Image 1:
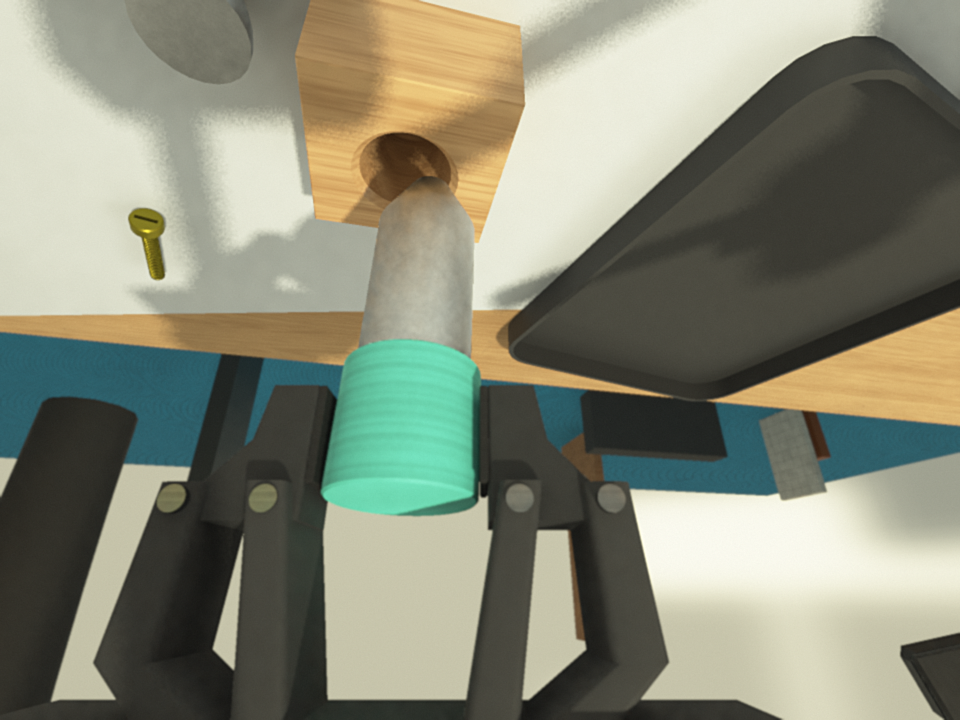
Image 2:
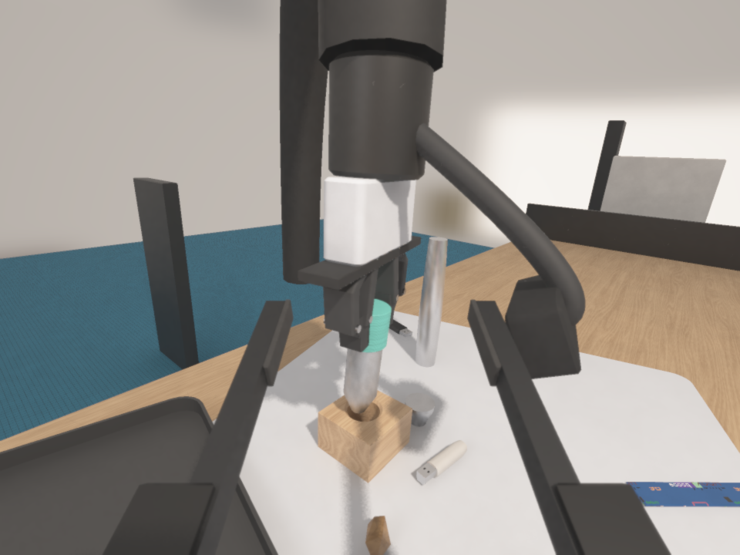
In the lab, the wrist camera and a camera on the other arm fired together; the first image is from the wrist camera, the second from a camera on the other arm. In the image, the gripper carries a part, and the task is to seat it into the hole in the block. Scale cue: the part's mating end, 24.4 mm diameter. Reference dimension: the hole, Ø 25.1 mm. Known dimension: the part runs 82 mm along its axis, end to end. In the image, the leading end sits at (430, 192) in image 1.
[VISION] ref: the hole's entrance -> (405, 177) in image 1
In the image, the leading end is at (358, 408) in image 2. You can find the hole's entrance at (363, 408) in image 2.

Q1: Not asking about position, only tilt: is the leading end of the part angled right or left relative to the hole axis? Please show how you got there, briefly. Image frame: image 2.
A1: Leading end at (358, 408)
30 mm back along its center line: (362, 373)
If it were straight, that would be at (359, 373)
The difference has a component of 2.4 px right
At about 1.41 px/mm, that's 2.4 / 1.41 = 1.7 mm
Its rear end leans asin(1.7 / 30) = 3° that way, so its leading end points left
So: left
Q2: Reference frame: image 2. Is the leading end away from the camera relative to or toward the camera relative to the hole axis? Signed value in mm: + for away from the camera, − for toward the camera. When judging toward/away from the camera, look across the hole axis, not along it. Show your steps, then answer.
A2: Image 2: leading end at (358, 408), hole at (363, 408)
Image 1: leading end at (430, 192), hole at (405, 177)
Let g be the gap along the axis, d the offset away from image 2's camera, and s the offset to the right in image 2
s ≈ -4.0 mm
In image 2 it looks -0.2 mm out along the axis: 0.79 g + 0.62 d + 0.01 s = -0.2
In image 1 it looks 7.2 mm across the axis (right is positive): -0.78 d - 0.62 s = 7.2
Solving: g = 4.5 mm, d = -6.1 mm
So: -6.1
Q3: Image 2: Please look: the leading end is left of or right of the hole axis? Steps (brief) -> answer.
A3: Leading end at (358, 408), hole at (363, 408)
Gap along the axis ≈ 4.5 mm
Pushed straight in, it lands at (358, 413)
Its miss has a component of 5.3 px left
Scale that way ≈ 1.34 px/mm
Offset = 5.3 / 1.34 = 4.0 mm
So: left
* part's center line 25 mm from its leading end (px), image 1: (424, 263)
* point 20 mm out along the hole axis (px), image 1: (399, 234)
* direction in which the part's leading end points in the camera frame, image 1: [0.02, -0.87, 0.49]
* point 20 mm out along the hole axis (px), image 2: (364, 385)
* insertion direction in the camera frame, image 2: [-0.05, 0.95, 0.32]
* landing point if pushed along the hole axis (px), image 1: (431, 180)
